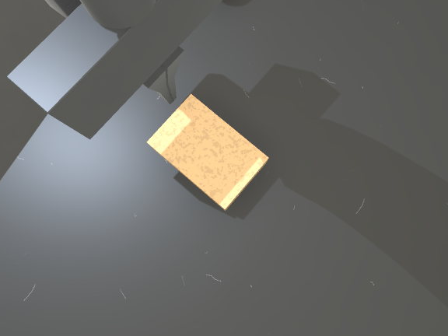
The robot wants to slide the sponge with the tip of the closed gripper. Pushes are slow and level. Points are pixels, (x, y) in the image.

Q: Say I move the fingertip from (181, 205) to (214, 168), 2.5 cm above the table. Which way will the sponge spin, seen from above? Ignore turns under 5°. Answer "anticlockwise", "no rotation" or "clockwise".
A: anticlockwise
